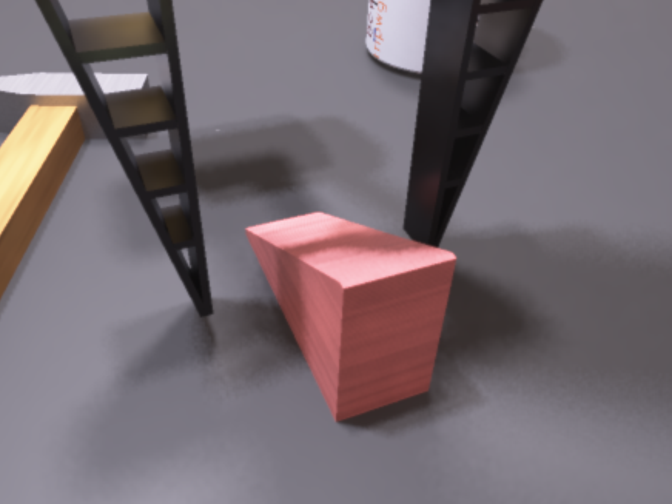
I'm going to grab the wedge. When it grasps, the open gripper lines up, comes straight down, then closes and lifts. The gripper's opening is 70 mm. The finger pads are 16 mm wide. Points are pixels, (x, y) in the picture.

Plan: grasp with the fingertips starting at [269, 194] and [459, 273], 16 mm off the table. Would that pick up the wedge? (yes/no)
no
